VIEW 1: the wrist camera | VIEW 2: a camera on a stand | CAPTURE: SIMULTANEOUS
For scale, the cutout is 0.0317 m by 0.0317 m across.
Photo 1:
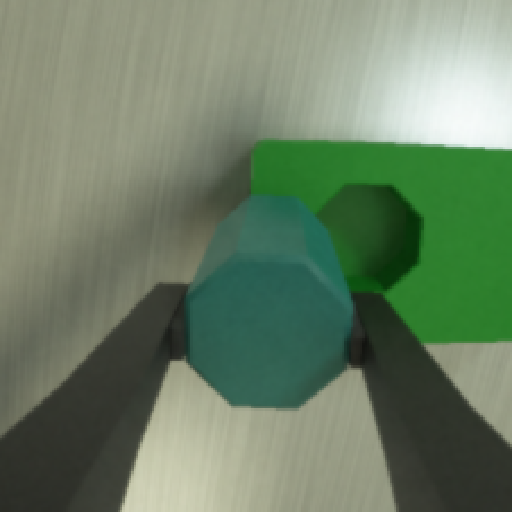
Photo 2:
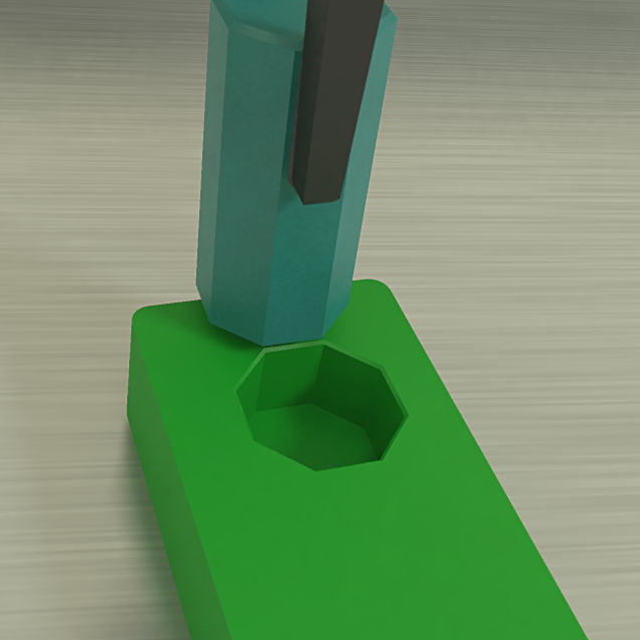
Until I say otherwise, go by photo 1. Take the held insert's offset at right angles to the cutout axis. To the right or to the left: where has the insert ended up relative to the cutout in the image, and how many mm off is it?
To the left, 27.6 mm
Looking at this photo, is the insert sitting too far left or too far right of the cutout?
It's sitting too far left.
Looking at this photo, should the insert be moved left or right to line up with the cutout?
It should be moved right.
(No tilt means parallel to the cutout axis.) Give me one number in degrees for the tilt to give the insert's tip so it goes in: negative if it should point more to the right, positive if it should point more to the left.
+3°
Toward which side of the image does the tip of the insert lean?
Right
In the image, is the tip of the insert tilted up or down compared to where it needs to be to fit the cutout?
up
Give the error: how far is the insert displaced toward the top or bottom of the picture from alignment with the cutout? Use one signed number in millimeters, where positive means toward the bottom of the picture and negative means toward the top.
+1.4 mm
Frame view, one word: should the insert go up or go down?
up
